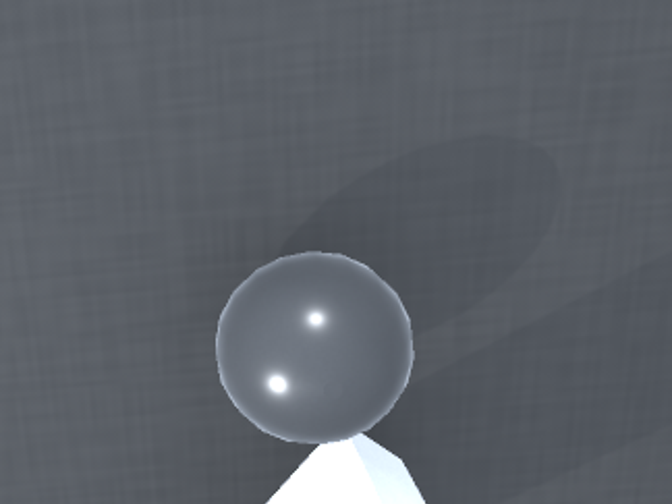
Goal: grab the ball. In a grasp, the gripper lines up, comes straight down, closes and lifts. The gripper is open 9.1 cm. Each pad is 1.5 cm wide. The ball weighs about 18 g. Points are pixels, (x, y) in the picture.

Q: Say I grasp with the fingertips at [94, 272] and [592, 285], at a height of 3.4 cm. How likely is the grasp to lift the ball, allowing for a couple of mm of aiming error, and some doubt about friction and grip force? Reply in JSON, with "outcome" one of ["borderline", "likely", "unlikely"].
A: {"outcome": "unlikely"}
